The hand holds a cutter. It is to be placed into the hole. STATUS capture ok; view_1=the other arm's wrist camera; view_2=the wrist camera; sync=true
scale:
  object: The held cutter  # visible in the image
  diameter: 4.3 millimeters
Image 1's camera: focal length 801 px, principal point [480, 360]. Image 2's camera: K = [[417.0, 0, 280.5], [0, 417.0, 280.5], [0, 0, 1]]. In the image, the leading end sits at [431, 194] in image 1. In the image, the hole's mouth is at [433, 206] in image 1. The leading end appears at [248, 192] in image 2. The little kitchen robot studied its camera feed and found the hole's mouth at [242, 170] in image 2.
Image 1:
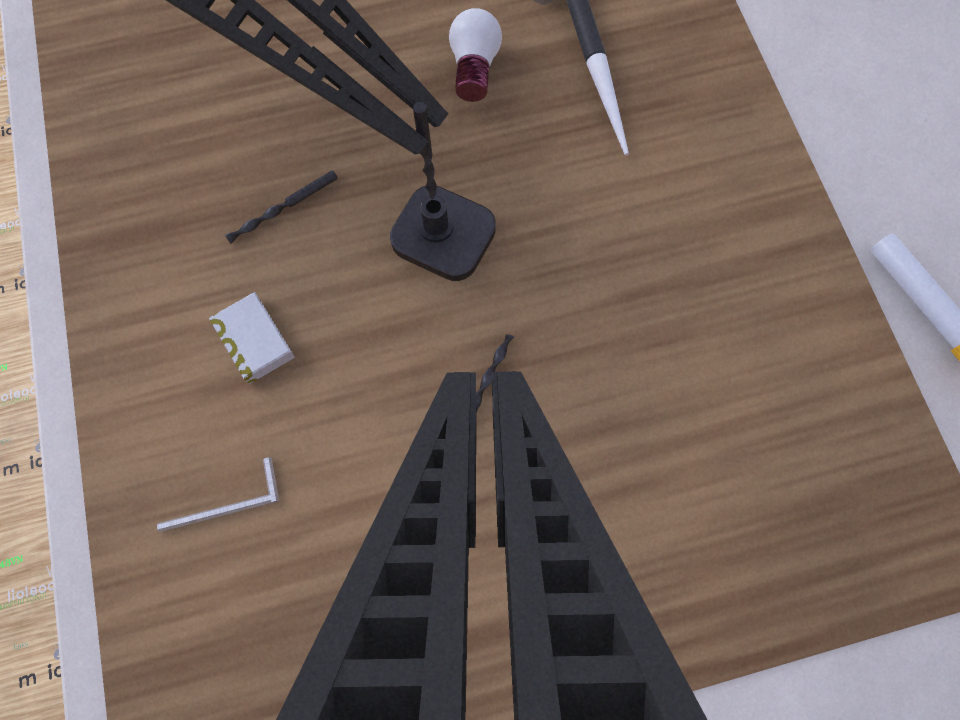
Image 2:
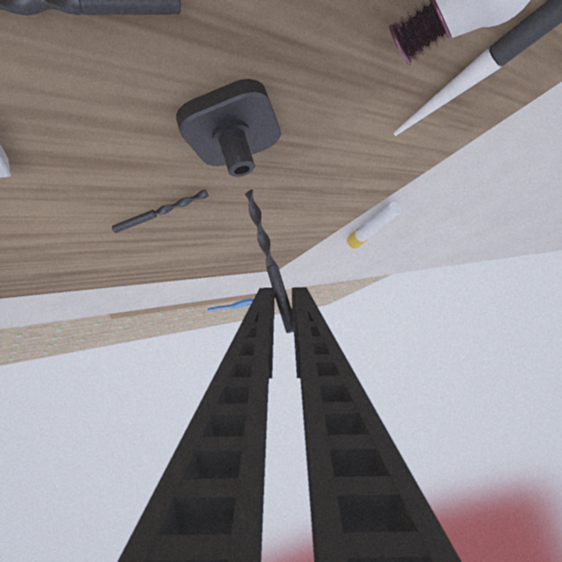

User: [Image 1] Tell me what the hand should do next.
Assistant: It's lined up and straight, so push it straight in.
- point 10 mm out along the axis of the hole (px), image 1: [431, 192]
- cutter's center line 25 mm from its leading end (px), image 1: [426, 156]
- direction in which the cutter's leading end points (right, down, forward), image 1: [0.02, 0.33, 0.94]
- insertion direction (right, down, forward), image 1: [0.01, 0.33, 0.94]
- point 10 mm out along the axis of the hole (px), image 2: [249, 194]
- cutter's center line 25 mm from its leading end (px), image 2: [268, 256]
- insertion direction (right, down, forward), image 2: [-0.29, -0.93, 0.22]
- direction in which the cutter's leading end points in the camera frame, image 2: [-0.29, -0.93, 0.22]
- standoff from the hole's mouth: 9.0 mm
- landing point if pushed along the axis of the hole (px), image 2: [242, 170]
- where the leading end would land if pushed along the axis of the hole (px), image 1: [433, 206]
